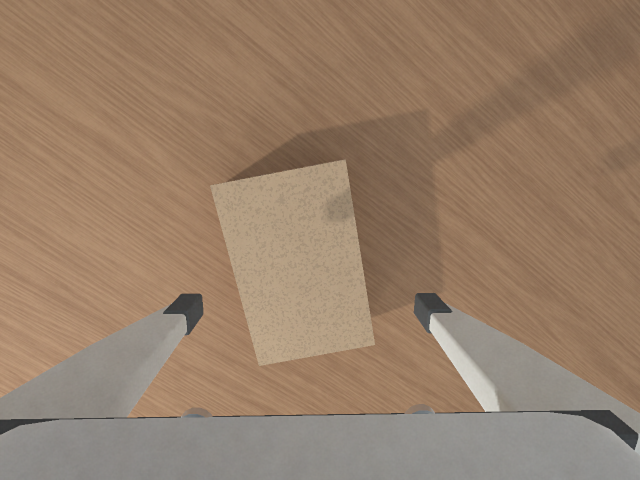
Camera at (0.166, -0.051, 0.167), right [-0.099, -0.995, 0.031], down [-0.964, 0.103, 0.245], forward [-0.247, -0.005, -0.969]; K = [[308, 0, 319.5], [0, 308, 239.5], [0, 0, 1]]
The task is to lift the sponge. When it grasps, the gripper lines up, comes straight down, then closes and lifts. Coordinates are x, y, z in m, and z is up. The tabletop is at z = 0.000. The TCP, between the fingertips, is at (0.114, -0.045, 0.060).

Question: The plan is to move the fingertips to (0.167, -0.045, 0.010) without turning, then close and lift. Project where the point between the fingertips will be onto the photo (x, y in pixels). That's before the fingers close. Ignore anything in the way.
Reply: (299, 161)

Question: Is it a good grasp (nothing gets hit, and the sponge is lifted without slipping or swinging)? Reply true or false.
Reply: false

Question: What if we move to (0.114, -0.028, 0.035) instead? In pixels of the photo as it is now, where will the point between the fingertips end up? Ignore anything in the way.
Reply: (274, 284)

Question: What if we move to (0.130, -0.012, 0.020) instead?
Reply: (240, 245)
